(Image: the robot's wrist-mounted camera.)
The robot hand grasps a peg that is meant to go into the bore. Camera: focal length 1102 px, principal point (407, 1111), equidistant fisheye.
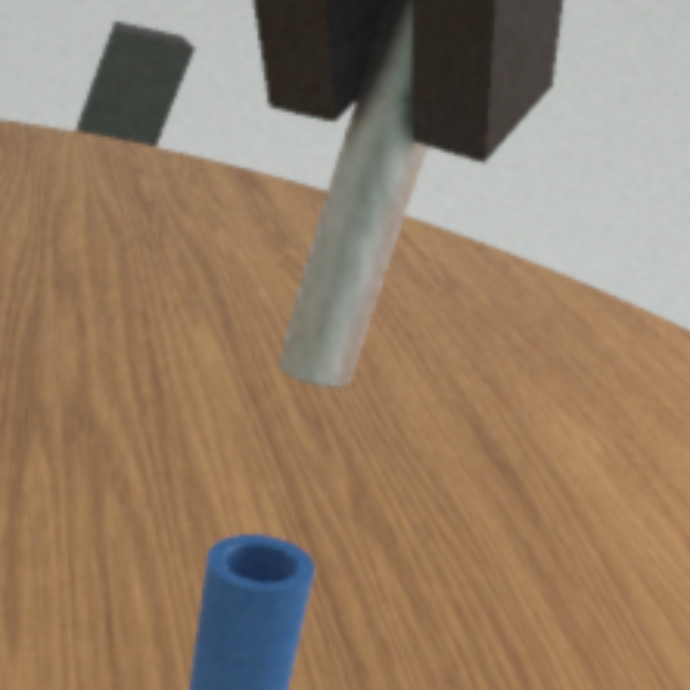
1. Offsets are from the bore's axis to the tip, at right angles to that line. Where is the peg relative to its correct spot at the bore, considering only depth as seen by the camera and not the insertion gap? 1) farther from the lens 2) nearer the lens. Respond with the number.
1

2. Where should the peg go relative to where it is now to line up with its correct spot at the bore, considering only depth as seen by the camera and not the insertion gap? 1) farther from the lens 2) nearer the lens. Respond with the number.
2

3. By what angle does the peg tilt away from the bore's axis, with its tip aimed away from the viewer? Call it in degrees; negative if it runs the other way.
-4

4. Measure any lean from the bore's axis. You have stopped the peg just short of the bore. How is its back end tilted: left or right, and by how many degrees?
Right, 3°

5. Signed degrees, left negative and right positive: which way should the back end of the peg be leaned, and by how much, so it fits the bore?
-3°

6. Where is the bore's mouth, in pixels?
(261, 561)

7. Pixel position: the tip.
(313, 375)

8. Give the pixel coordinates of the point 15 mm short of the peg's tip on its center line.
(368, 194)

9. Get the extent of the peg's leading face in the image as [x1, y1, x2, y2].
[276, 362, 349, 389]

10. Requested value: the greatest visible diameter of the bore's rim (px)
72

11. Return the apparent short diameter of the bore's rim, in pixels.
37

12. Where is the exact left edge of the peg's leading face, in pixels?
(277, 367)

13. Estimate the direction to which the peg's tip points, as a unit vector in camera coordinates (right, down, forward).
[-0.29, 0.54, 0.79]

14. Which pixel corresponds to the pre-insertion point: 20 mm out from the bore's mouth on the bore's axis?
(306, 339)

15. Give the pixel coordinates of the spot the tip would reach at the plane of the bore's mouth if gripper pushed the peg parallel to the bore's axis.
(277, 547)

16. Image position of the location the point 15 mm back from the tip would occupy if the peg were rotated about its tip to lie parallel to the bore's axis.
(357, 194)
